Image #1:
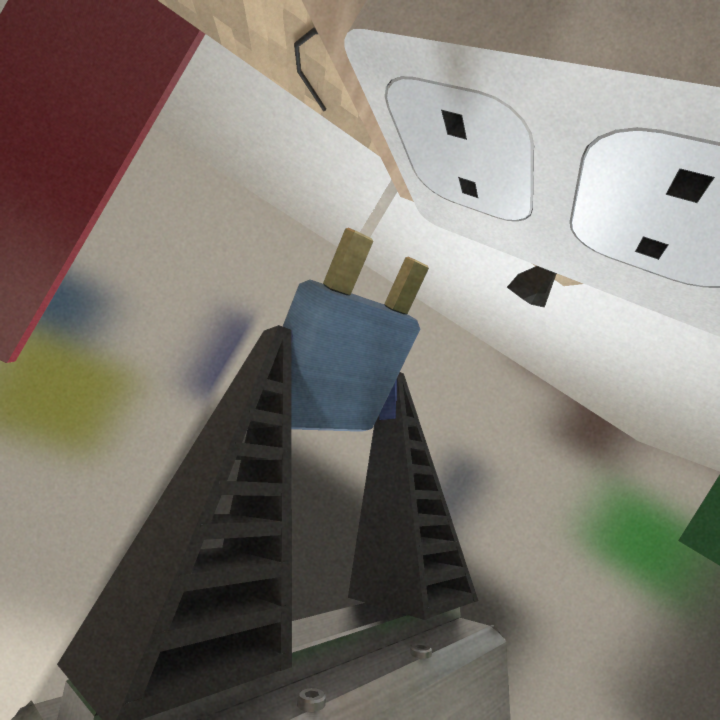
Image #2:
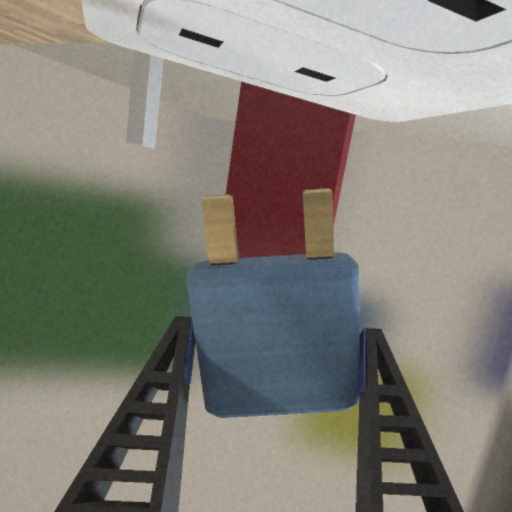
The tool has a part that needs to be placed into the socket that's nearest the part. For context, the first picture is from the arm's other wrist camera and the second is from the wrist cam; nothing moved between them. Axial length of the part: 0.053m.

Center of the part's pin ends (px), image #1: (391, 247)
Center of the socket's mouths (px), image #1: (462, 159)
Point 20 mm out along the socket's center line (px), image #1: (417, 234)
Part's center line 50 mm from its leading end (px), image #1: (318, 412)
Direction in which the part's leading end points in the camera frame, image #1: [0.40, -0.88, -0.25]
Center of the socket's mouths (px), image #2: (261, 57)
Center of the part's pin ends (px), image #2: (266, 192)
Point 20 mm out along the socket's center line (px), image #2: (244, 171)
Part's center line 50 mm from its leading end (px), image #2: (282, 395)
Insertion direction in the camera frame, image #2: [0.18, -0.95, -0.26]
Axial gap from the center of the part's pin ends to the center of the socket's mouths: 22.9 mm
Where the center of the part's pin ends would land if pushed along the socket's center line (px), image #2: (285, 77)
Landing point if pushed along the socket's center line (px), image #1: (437, 170)
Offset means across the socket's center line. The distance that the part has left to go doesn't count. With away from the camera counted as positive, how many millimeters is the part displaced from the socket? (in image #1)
11.0 mm
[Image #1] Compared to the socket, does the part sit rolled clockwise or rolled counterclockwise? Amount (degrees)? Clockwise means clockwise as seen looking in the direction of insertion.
Counterclockwise, 20 deg
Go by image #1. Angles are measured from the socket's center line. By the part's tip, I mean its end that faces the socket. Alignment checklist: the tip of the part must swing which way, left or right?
right
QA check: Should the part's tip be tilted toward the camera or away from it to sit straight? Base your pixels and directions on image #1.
The tip should be tilted 13° away from the camera.
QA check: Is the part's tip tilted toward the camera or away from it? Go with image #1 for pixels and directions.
The tip is tilted 13° toward the camera.
